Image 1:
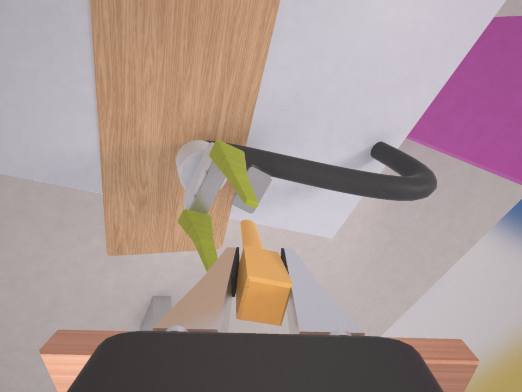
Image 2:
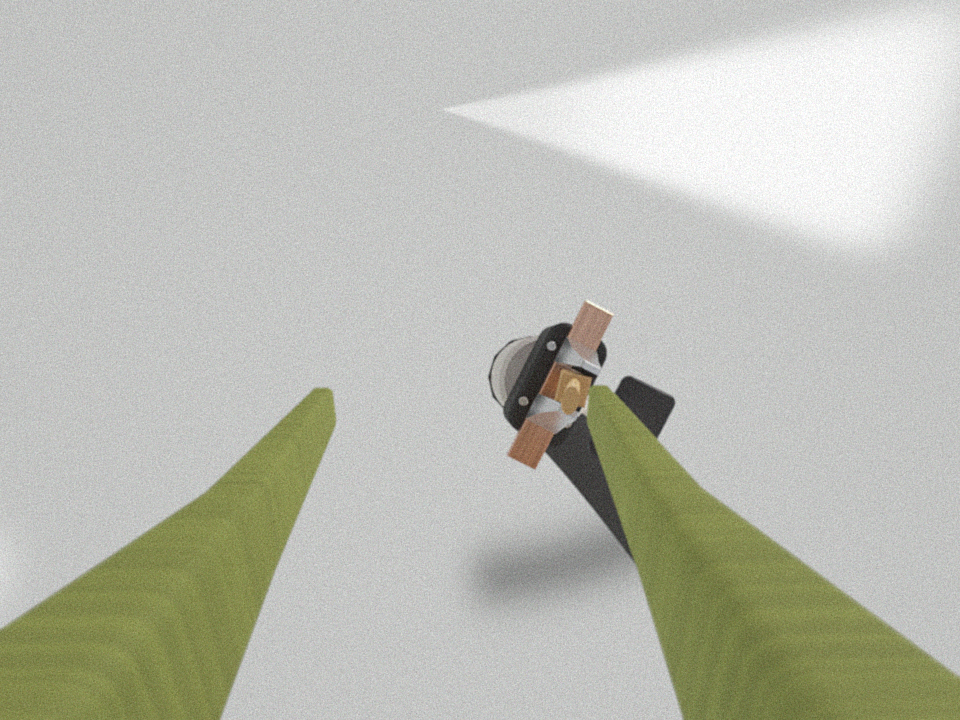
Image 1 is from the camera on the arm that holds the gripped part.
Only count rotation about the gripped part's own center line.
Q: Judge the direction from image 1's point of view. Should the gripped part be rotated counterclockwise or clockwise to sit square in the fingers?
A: counterclockwise
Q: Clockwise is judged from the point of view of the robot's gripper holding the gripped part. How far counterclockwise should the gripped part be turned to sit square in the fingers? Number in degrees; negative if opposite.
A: 13.1
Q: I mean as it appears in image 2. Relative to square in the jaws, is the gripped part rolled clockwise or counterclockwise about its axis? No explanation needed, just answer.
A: counterclockwise
